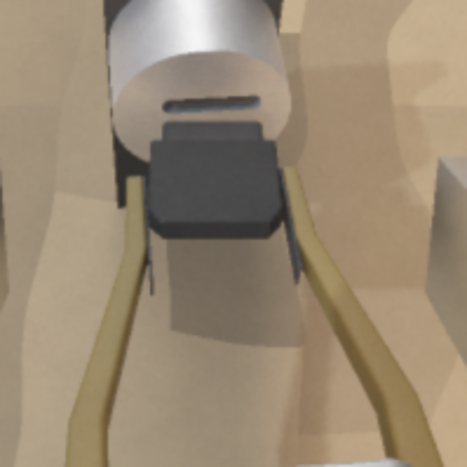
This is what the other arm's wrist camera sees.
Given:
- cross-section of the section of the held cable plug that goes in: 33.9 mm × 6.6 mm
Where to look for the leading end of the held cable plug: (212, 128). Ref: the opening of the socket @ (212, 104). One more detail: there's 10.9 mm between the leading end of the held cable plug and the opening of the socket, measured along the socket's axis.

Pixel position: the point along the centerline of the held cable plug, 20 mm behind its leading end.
(213, 166)
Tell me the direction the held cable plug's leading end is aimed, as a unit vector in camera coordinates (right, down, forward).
[0.01, -0.68, 0.74]
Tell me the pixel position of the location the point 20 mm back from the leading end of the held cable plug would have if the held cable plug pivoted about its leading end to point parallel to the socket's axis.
(218, 174)
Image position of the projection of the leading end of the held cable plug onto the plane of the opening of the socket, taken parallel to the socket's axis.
(208, 104)
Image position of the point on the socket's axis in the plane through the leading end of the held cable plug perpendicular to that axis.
(215, 128)
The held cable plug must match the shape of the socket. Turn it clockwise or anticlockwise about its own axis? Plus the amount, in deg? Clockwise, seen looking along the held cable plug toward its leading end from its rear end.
1° clockwise
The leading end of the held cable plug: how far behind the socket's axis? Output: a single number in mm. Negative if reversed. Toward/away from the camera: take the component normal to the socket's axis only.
-0.4
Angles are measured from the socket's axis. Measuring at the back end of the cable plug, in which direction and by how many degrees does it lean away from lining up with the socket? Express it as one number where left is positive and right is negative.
+4°
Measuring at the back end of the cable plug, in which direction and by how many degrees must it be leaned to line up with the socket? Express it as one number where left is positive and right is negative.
-4°
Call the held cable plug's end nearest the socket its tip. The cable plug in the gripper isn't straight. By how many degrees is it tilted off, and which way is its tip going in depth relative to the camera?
12°, tip away from the camera
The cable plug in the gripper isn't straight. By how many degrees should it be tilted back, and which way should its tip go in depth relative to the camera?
12°, tip toward the camera
